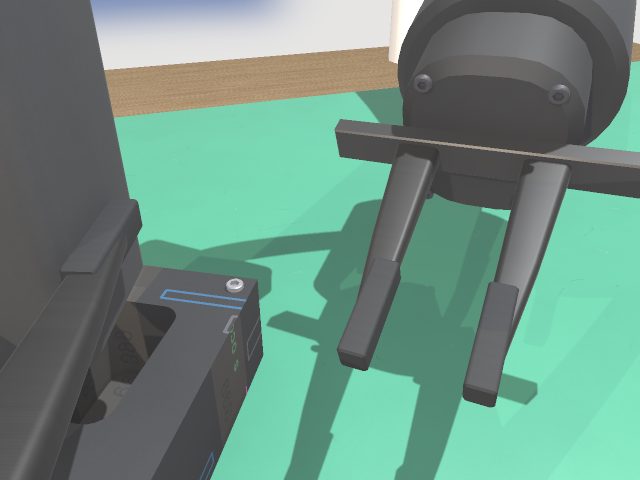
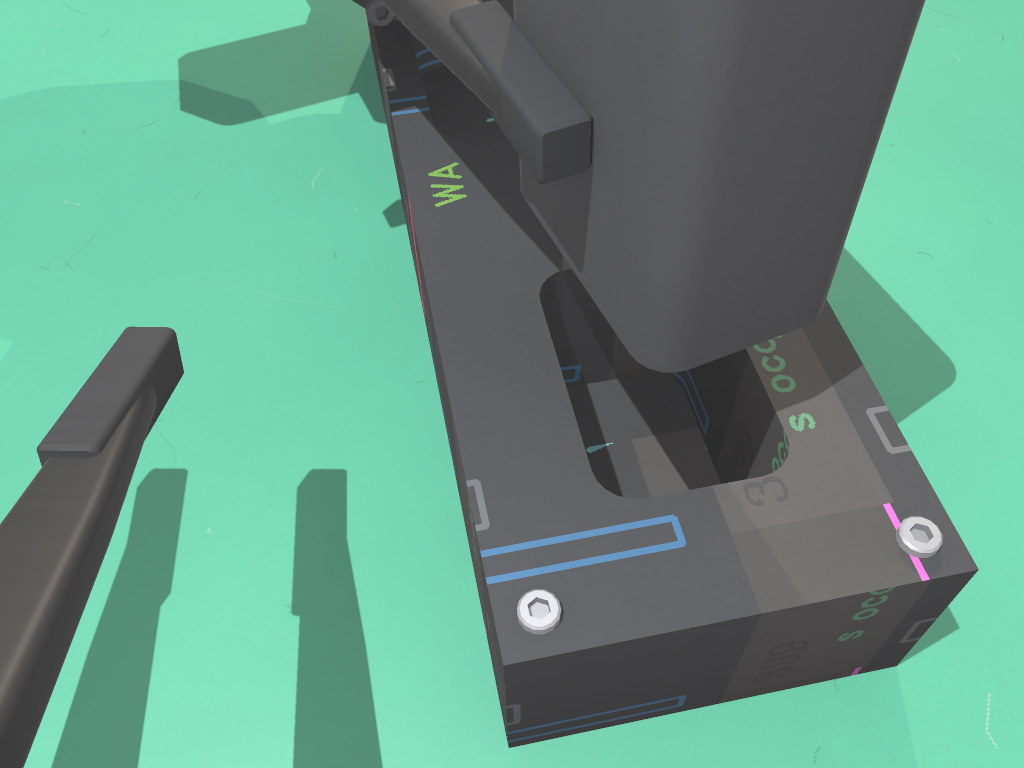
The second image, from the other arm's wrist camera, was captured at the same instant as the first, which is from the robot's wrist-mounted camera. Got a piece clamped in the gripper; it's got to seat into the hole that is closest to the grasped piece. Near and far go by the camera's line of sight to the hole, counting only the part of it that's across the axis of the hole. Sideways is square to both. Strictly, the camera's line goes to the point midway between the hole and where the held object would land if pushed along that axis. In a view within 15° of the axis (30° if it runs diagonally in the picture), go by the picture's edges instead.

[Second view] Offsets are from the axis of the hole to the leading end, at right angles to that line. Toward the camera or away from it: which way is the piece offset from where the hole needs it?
Away

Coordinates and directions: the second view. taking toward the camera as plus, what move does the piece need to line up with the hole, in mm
+5.0 mm

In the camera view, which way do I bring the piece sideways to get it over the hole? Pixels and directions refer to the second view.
To the right

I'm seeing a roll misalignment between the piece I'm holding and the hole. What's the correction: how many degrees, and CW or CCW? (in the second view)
11.7° CW

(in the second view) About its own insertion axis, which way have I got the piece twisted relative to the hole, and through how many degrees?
Counterclockwise, through 11.7 degrees.
